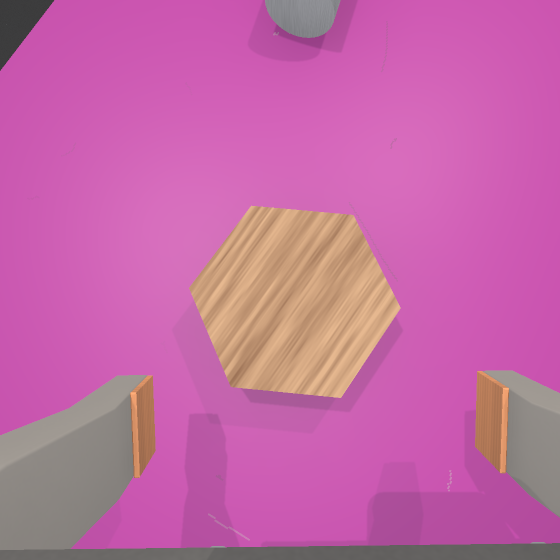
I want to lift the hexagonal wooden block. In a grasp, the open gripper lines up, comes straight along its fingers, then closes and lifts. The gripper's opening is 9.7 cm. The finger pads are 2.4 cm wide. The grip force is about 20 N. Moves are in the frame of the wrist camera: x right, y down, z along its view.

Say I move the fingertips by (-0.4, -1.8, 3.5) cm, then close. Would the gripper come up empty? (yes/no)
no

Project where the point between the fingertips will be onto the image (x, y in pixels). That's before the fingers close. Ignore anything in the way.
(298, 335)
